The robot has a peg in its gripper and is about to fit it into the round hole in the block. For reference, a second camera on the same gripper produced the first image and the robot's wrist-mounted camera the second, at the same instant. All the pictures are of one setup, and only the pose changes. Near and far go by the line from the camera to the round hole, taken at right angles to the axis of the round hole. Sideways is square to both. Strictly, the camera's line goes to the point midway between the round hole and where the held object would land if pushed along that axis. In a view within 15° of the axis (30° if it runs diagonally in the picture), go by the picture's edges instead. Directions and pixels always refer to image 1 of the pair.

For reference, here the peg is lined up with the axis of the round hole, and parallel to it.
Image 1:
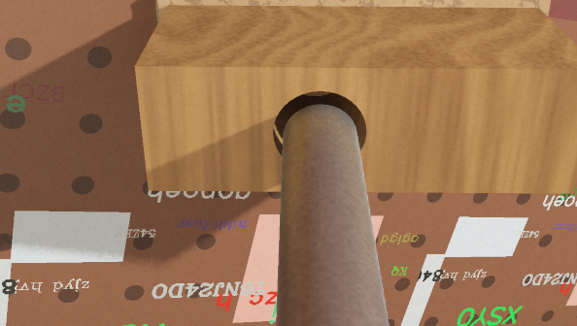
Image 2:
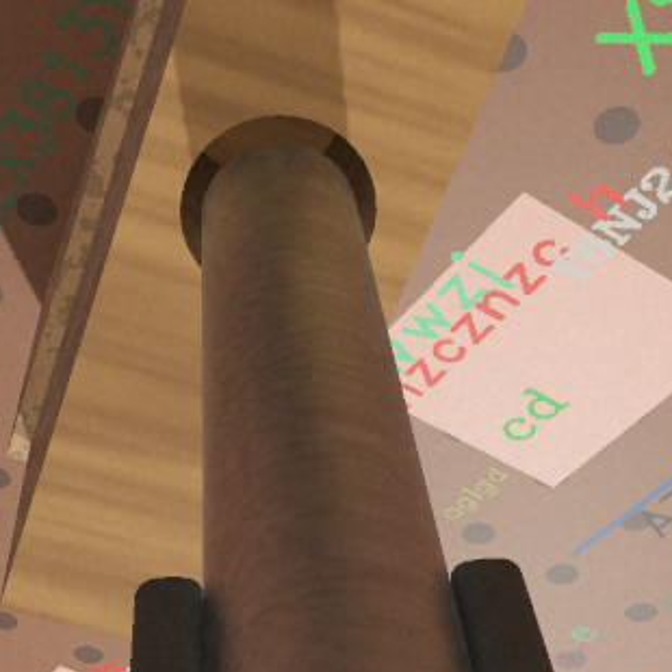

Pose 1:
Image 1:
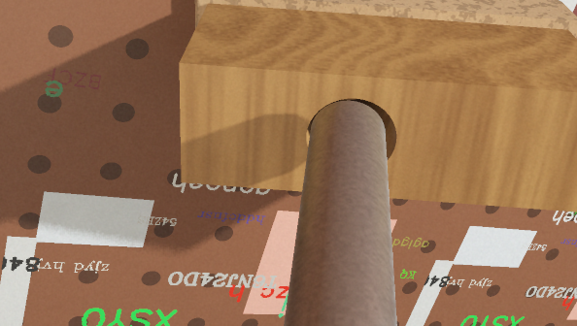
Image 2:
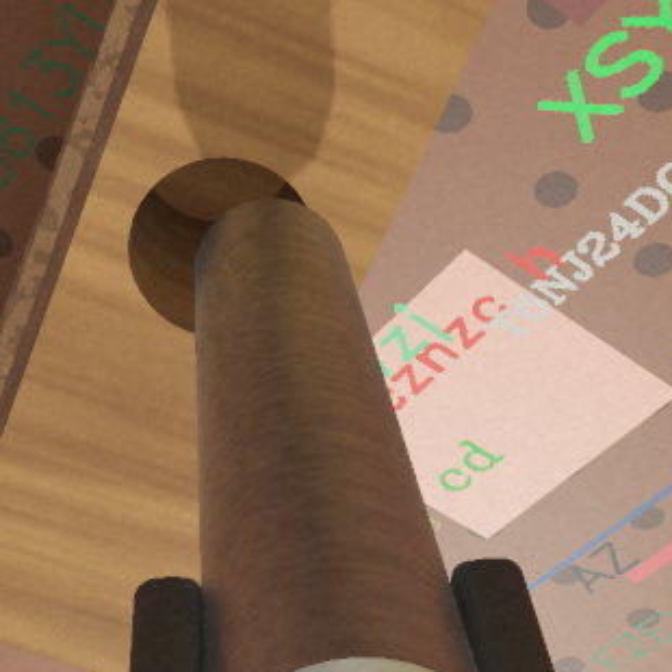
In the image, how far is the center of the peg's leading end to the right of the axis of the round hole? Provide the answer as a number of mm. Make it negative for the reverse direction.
-0.7
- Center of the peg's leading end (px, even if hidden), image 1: [347, 130]

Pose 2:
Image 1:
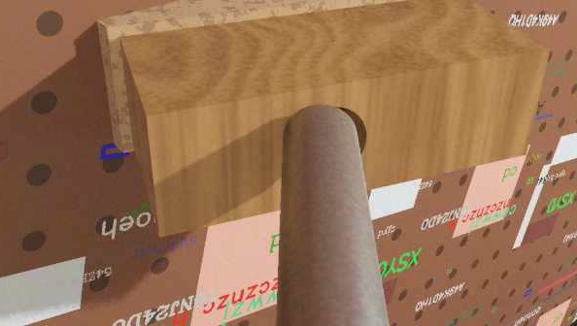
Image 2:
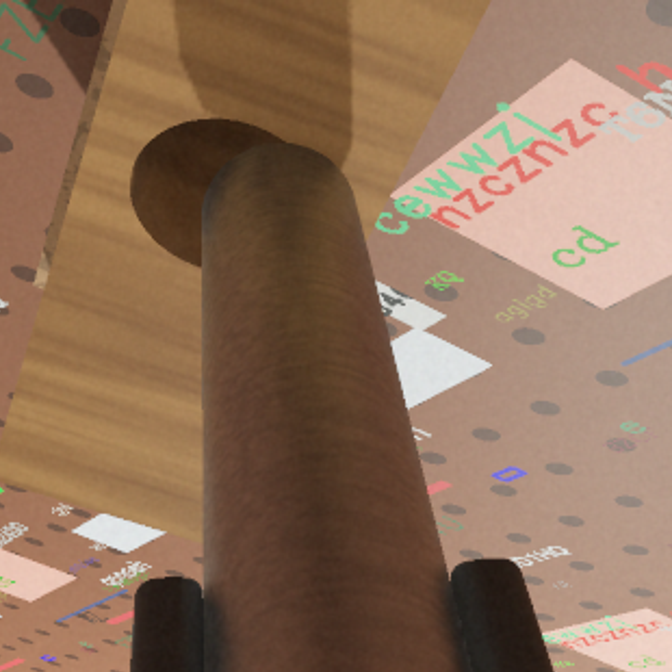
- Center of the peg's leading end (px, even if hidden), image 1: [319, 133]
